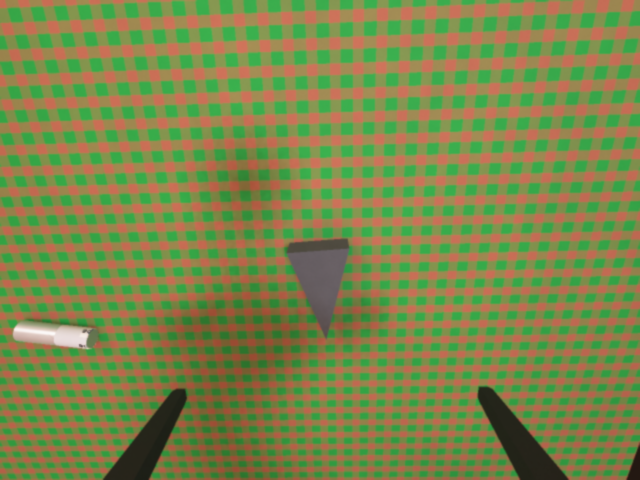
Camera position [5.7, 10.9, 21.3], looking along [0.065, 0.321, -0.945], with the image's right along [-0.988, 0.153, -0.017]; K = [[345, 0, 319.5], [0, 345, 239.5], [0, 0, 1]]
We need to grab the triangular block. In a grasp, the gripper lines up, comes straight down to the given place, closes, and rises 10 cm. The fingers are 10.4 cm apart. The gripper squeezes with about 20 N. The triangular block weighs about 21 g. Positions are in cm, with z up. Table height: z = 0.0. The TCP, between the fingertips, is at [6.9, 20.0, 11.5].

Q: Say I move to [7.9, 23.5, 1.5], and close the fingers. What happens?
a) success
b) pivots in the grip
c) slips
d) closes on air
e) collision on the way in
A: a

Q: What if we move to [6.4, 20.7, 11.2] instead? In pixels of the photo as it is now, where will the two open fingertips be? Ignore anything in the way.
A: [206, 400] and [487, 399]

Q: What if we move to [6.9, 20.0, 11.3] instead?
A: [188, 389] and [475, 387]
